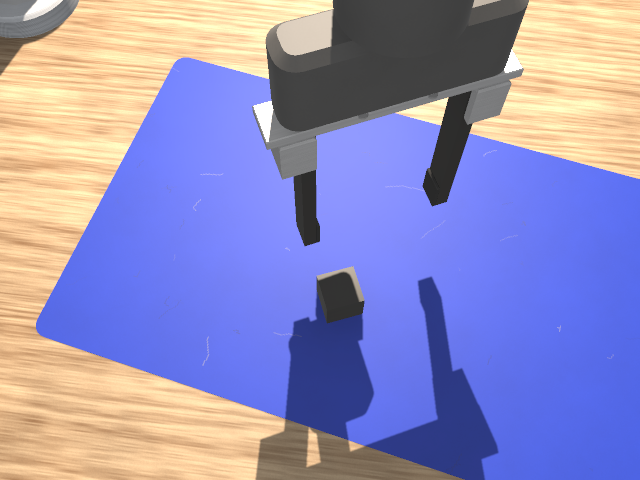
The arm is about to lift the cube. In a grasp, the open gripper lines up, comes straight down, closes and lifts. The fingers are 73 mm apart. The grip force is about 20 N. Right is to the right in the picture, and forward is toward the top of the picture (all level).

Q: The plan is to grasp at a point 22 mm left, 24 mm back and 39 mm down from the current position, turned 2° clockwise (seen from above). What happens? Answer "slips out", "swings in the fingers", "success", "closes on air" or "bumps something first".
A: success
